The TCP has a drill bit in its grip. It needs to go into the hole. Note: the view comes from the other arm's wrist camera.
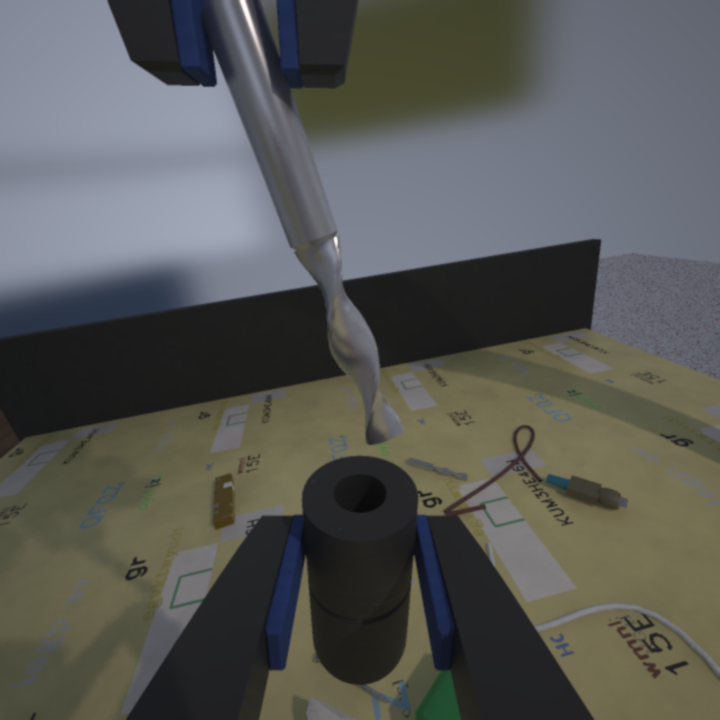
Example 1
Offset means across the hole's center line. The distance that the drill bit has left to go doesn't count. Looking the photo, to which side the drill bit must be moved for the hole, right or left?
Left
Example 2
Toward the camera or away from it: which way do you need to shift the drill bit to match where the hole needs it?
Toward
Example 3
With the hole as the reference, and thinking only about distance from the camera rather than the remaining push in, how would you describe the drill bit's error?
Further from the camera than the target
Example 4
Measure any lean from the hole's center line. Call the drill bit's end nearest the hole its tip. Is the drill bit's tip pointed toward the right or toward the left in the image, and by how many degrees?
Toward the right, 18°
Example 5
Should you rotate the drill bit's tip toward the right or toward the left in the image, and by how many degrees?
Toward the left, 18°
